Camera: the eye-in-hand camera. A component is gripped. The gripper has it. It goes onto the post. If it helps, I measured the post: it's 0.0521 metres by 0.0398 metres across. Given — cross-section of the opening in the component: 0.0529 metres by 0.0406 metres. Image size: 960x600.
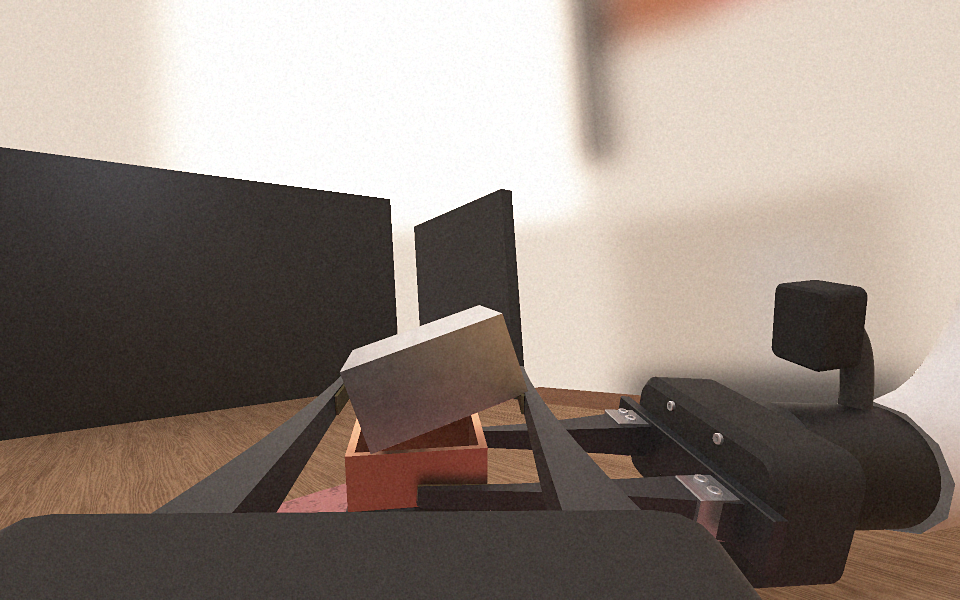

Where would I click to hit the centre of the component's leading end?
[445, 404]
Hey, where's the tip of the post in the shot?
[417, 427]
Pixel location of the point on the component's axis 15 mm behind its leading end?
[432, 369]
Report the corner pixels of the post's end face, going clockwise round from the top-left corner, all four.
[359, 410], [475, 404], [487, 447], [344, 456]
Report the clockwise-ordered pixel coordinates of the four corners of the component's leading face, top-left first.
[376, 414], [500, 367], [528, 392], [370, 454]
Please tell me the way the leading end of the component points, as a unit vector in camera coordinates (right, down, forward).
[0.32, 0.94, 0.11]
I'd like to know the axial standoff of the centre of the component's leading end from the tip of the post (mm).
12.6
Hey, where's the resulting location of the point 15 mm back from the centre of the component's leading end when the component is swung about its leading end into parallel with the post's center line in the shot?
[444, 368]
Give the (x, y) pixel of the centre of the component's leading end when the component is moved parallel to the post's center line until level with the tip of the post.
[445, 434]
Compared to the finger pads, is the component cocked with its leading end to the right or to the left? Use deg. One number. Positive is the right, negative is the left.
+18
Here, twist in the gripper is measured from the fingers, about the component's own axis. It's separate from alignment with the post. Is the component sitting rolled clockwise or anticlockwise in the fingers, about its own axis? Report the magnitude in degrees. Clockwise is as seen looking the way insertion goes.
10 deg anticlockwise
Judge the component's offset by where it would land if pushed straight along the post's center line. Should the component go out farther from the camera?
Yes
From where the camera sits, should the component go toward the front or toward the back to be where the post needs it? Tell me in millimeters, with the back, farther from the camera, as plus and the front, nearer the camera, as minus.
+7.5 mm
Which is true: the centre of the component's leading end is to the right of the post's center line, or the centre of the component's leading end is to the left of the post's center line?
right
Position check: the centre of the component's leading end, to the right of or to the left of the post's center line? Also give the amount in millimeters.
11.0 mm right
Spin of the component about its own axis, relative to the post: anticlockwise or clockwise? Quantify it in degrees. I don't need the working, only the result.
4 deg anticlockwise
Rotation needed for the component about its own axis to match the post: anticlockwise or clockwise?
clockwise
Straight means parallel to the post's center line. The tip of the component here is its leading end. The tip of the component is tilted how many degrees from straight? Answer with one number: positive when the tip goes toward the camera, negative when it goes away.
+6°
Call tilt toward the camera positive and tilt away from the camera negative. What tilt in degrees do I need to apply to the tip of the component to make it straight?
-6°
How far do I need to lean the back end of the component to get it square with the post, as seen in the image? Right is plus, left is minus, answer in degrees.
18°
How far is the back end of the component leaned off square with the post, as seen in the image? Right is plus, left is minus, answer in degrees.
-18°
